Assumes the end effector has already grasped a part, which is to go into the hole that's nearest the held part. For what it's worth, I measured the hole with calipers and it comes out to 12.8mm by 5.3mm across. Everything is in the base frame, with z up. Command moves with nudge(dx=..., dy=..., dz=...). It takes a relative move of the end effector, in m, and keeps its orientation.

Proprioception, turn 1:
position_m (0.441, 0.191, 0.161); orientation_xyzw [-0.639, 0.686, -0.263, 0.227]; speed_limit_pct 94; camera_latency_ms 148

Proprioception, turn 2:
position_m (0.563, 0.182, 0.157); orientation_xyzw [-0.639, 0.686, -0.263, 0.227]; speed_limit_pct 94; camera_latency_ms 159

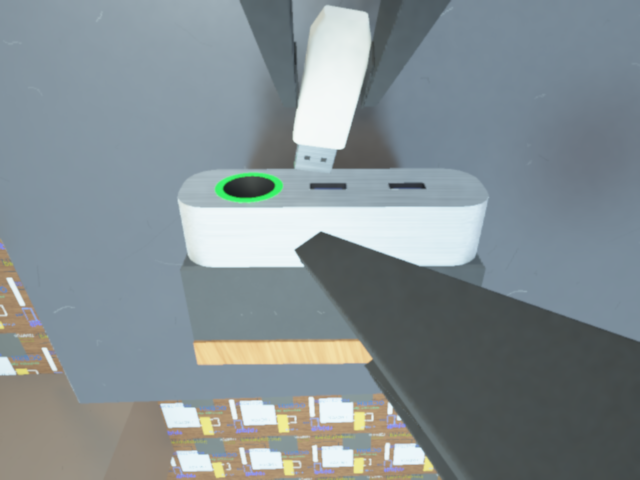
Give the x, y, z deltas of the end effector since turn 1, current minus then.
(0.122, -0.009, -0.004)
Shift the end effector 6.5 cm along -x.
nudge(dx=-0.065, dy=0.000, dz=0.000)
